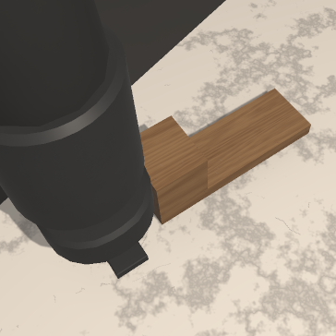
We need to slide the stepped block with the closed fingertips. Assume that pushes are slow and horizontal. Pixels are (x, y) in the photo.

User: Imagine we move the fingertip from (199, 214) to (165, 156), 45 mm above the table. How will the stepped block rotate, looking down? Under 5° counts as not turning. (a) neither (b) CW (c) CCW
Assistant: b
